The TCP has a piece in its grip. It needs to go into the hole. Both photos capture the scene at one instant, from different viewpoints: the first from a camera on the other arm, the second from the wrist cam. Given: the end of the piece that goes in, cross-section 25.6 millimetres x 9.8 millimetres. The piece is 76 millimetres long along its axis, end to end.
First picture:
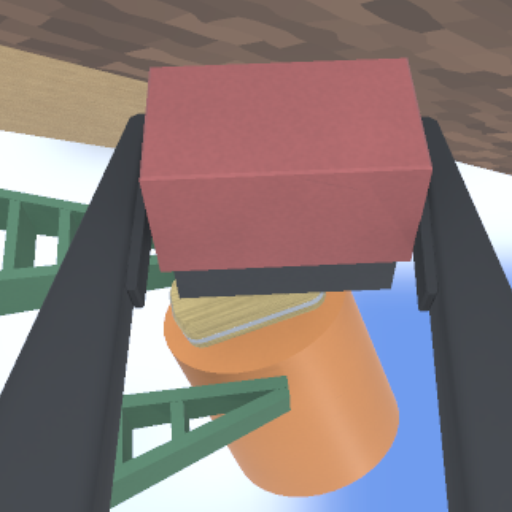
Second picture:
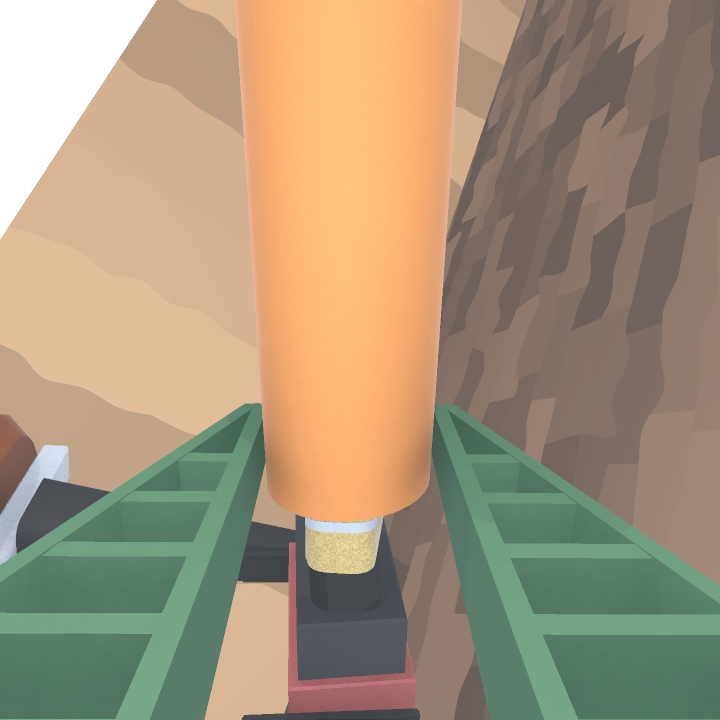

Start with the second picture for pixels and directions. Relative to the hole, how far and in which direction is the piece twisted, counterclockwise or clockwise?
It's twisted 12° clockwise.

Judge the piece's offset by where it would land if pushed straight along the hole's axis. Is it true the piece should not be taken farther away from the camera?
No

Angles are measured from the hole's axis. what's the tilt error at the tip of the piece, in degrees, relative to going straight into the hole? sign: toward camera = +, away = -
+11°

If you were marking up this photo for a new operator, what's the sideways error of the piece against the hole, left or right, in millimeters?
Right, 1 mm

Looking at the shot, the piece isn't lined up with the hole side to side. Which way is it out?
Right

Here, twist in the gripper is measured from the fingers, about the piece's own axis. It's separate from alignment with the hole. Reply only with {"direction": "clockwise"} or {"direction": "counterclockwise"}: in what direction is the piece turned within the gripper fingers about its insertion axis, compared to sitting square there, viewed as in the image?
{"direction": "clockwise"}

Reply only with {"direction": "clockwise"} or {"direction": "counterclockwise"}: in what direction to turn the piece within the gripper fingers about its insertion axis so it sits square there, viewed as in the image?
{"direction": "counterclockwise"}

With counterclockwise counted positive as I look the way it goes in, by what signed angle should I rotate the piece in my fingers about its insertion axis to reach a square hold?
7°
